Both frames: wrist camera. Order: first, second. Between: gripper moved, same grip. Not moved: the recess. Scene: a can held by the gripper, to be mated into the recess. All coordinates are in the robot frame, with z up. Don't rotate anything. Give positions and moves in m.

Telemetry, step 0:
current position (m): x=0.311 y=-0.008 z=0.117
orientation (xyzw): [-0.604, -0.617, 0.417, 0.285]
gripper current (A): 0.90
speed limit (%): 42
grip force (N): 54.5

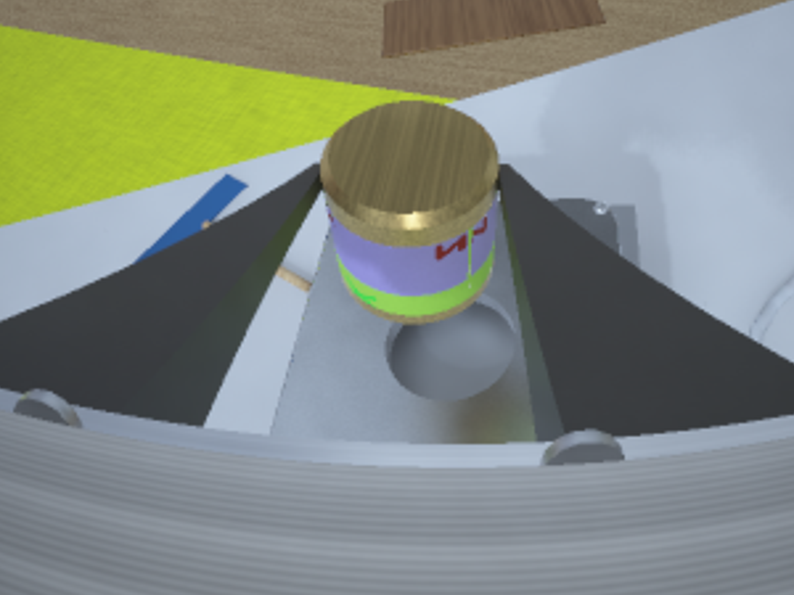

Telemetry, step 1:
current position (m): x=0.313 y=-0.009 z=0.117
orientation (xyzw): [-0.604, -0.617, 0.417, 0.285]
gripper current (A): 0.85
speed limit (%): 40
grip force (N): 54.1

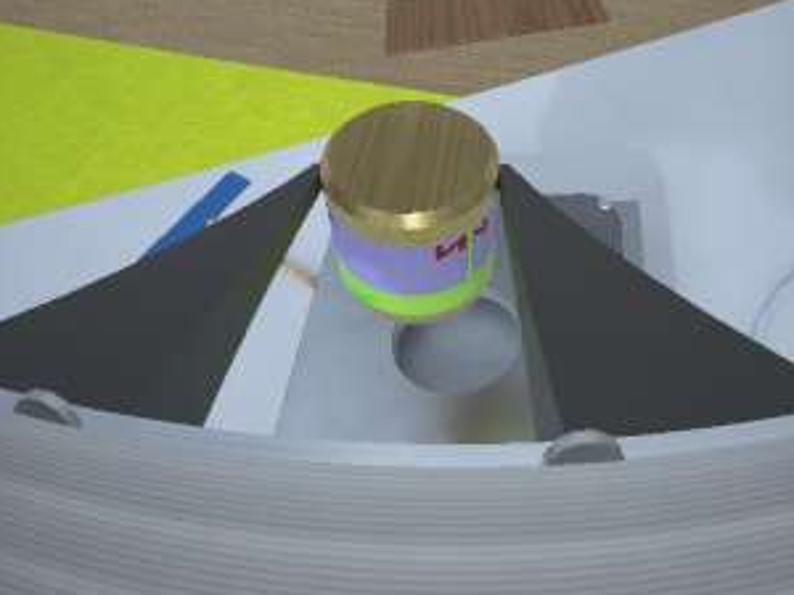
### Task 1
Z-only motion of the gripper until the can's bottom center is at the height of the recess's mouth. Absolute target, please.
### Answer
x=0.313 y=-0.009 z=0.071

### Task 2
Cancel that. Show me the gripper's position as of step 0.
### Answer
x=0.311 y=-0.008 z=0.117

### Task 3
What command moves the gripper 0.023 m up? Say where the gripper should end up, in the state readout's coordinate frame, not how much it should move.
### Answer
x=0.313 y=-0.009 z=0.140
